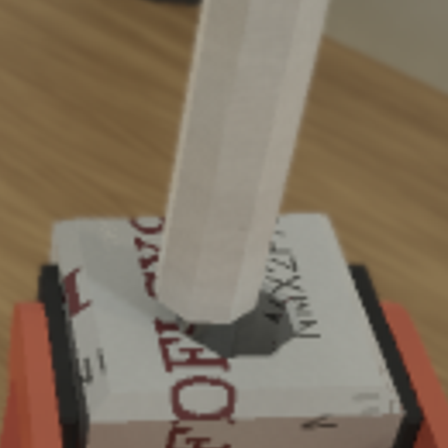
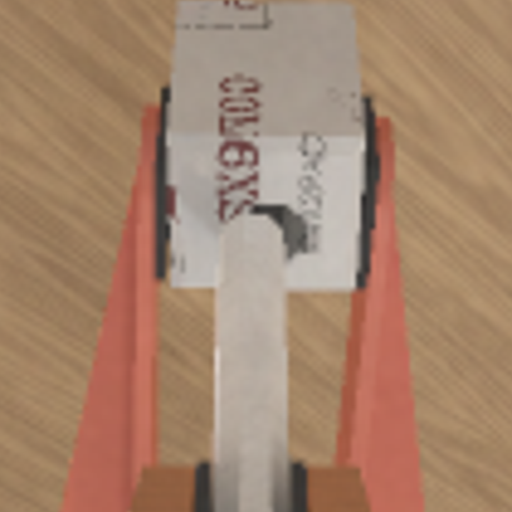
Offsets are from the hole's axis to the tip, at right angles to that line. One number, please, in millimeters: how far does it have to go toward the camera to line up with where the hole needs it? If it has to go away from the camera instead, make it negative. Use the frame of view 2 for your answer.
-1.2 mm
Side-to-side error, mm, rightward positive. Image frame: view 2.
-3.2 mm
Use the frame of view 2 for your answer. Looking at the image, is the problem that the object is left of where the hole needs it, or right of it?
It's left of it.
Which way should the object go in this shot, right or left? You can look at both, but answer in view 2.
It should go right.
